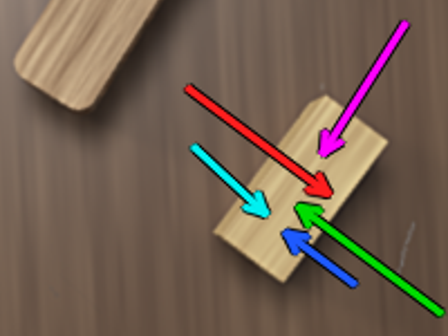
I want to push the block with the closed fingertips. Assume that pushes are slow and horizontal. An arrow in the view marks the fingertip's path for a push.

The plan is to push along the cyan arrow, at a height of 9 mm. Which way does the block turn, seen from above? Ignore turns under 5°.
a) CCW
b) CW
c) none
a
